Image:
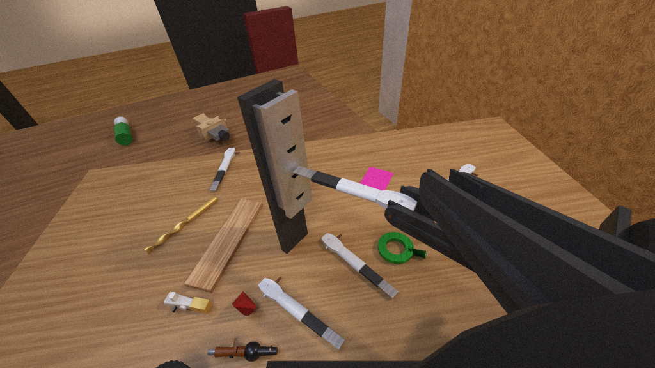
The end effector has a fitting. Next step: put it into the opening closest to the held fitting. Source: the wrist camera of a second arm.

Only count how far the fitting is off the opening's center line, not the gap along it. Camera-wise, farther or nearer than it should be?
Nearer
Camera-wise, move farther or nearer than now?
Farther
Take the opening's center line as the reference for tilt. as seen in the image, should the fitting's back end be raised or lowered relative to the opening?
it should be lowered.
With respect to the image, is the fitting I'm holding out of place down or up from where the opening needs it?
up
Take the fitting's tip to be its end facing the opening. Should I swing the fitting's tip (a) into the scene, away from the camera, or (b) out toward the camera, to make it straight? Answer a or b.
a
